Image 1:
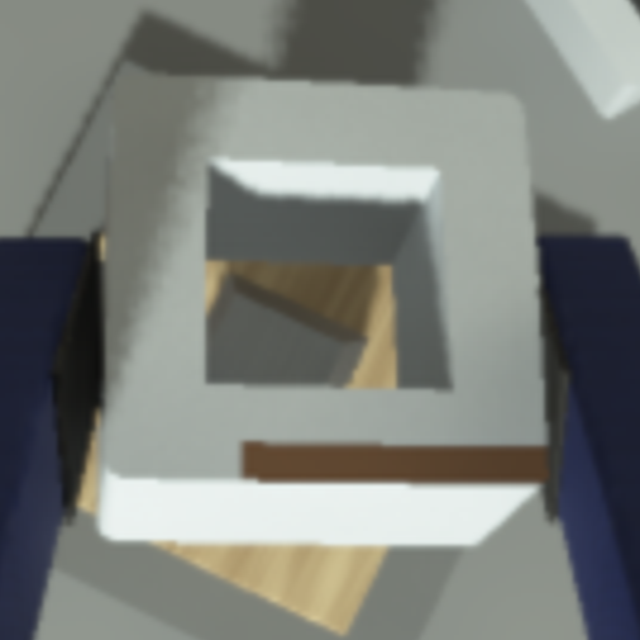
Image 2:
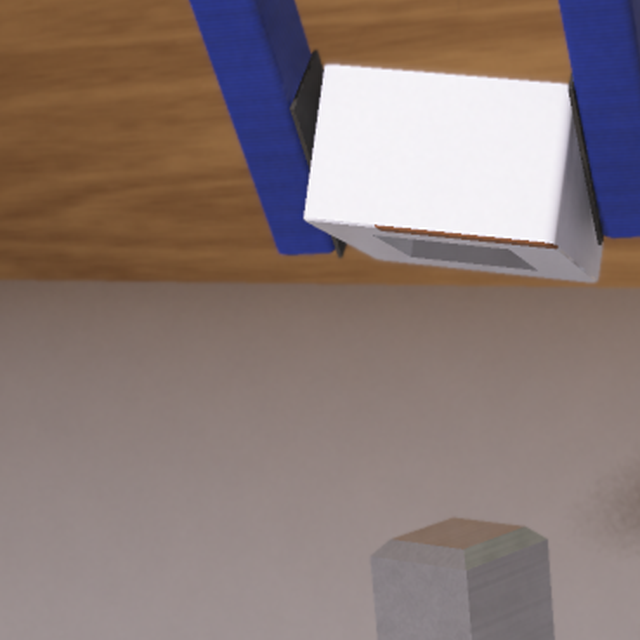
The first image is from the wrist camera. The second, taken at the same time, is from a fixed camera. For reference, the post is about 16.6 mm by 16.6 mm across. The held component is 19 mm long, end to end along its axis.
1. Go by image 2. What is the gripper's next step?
Tilt the held component's upper end 12 deg left and 12 deg to the near side, pivoting on its bottom. Roll it 26 deg clockwise, as seen from its upper end. Move the held component 0.27 cm left and 0.24 cm to the far side. Then slide it straight on.
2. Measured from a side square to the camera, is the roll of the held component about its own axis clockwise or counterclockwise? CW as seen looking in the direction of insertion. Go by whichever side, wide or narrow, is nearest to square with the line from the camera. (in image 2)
Clockwise
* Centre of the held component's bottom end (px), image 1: (291, 359)
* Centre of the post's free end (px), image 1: (264, 372)
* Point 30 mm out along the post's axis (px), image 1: (254, 347)
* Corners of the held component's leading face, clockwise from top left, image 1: (106, 181), (466, 196), (487, 545), (96, 540)
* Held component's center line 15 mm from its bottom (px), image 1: (319, 291)
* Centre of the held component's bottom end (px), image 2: (457, 253)
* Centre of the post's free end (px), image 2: (458, 532)
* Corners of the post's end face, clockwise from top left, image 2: (390, 539), (453, 517), (525, 526), (463, 549)
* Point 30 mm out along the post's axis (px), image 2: (439, 304)
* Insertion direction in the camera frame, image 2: [0.07, 0.98, 0.19]
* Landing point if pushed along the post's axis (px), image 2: (479, 535)
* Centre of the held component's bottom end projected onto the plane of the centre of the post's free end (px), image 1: (296, 387)
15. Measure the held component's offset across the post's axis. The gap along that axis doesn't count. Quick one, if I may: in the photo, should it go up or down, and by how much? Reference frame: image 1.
Up, 1.6 mm
